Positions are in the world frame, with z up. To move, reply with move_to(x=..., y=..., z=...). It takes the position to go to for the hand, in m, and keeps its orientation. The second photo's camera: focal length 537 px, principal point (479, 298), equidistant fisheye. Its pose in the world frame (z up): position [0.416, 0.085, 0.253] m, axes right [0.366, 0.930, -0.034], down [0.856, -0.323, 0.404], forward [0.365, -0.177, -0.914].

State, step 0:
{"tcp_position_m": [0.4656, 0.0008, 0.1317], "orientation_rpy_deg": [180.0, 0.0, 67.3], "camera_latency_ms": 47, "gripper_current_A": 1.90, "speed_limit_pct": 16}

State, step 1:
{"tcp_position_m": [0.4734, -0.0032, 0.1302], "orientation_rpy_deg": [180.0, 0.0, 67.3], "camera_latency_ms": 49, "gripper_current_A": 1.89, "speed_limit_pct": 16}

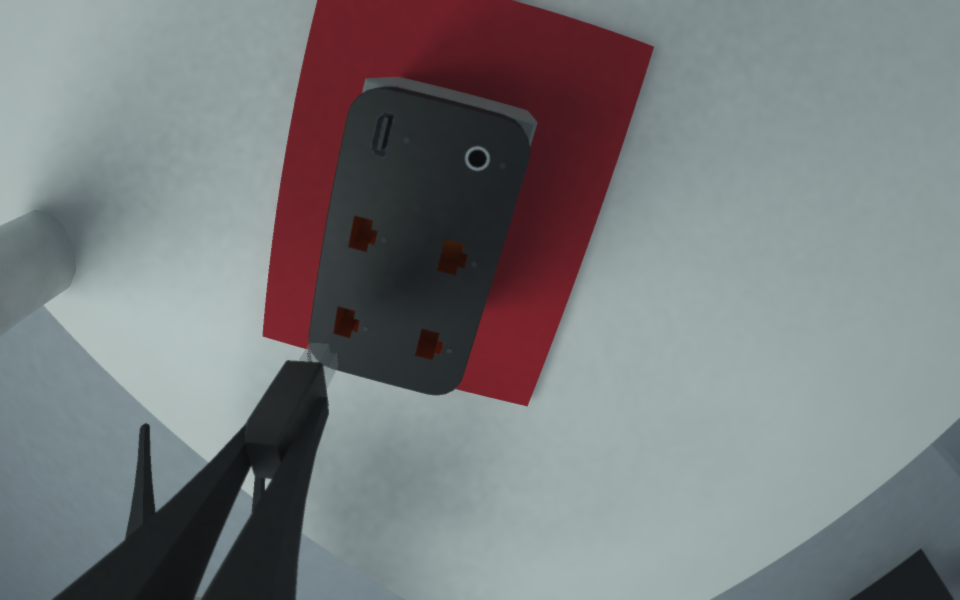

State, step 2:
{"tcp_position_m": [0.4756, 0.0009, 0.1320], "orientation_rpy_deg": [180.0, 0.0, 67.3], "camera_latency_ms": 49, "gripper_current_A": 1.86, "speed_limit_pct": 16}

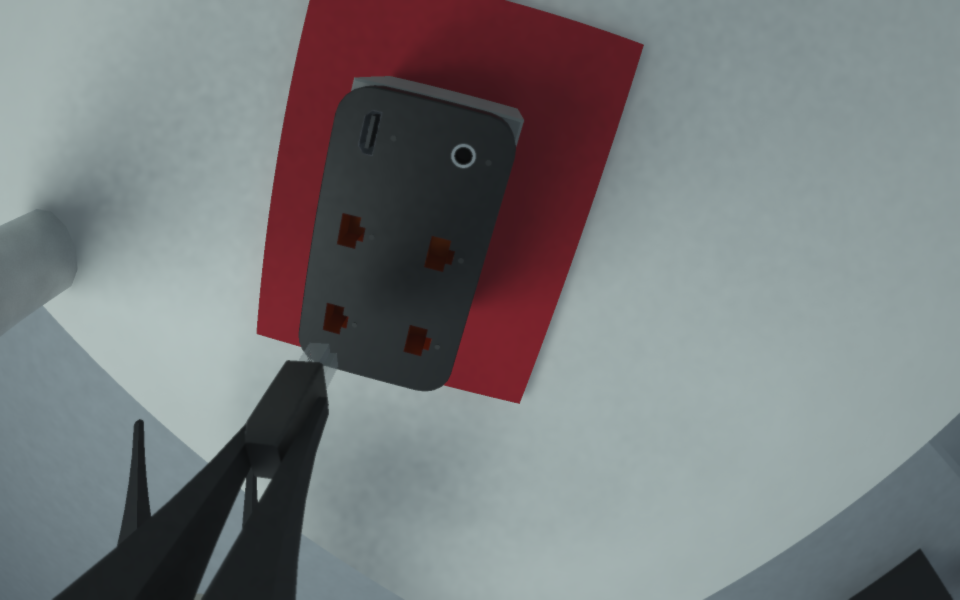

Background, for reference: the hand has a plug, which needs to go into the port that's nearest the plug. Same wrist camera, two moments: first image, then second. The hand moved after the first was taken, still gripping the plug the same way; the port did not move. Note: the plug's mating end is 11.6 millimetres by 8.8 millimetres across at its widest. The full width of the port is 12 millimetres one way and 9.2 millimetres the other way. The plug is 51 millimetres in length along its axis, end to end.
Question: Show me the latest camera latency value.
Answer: 49 ms

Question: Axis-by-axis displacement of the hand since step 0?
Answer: [0.0100, 0.0001, 0.0003]
